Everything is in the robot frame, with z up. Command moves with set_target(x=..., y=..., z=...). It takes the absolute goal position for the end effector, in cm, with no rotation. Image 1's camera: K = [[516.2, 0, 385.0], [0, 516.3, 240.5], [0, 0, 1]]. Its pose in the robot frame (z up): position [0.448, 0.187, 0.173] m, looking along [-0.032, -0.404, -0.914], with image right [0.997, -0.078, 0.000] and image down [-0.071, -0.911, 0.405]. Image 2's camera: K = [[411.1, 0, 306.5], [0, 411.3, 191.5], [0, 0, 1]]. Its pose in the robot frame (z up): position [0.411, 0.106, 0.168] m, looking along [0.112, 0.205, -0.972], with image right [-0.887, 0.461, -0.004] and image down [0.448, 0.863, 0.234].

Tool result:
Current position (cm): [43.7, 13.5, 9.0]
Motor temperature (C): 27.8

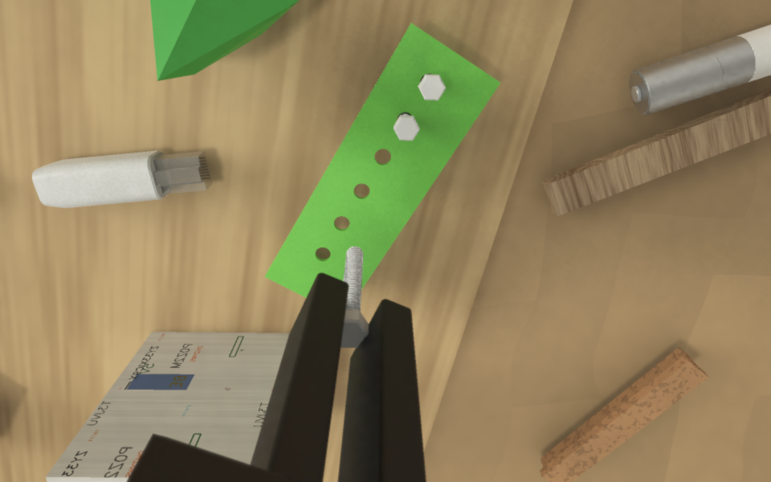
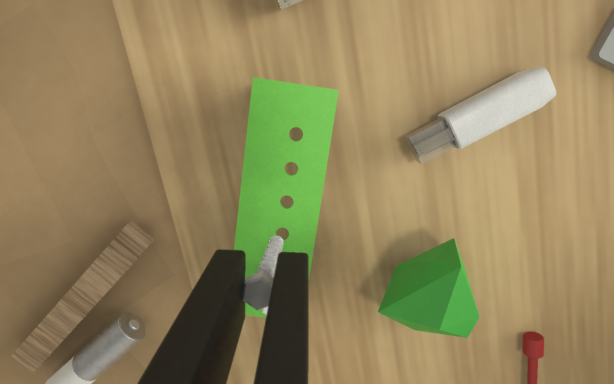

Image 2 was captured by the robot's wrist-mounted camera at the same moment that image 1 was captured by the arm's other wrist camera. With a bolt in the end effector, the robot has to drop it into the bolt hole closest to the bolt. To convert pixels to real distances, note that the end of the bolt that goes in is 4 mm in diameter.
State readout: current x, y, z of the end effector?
[43.7, 13.5, 9.0]
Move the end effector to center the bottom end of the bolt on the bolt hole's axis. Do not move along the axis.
set_target(x=43.7, y=13.6, z=9.0)
